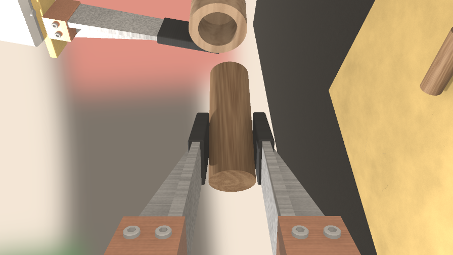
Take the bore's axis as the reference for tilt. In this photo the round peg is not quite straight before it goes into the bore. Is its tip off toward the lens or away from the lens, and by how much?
Toward the lens, 4°

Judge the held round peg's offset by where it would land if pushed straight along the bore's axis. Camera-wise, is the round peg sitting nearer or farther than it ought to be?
farther

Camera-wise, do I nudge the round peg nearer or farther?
nearer

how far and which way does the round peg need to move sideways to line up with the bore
7.3 mm left

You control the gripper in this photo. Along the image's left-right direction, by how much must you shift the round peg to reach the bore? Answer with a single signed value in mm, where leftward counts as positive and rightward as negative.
+7.3 mm
